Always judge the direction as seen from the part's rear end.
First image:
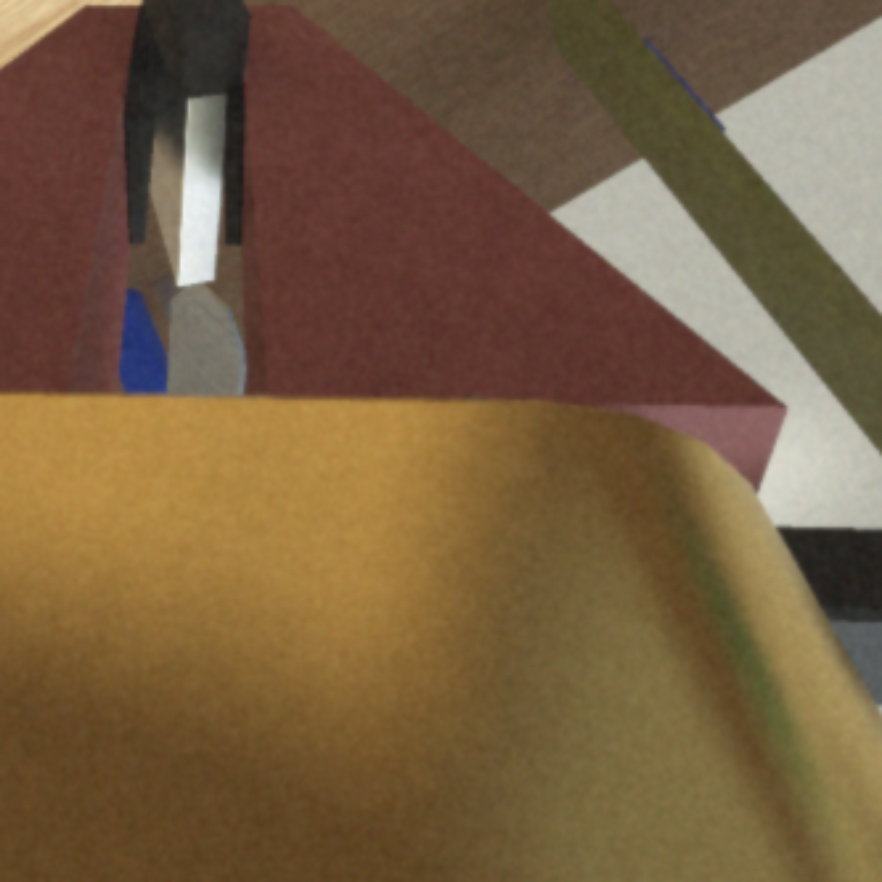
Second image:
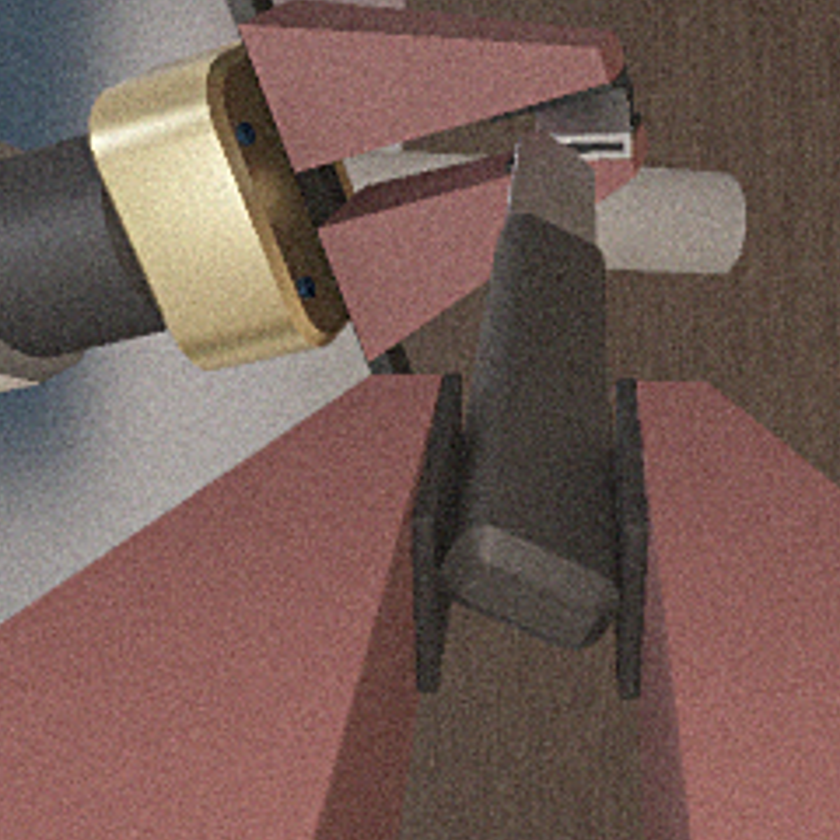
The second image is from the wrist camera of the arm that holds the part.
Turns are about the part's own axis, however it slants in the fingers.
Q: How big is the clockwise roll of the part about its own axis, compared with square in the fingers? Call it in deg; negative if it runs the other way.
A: +26
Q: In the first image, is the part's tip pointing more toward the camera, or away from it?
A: Toward
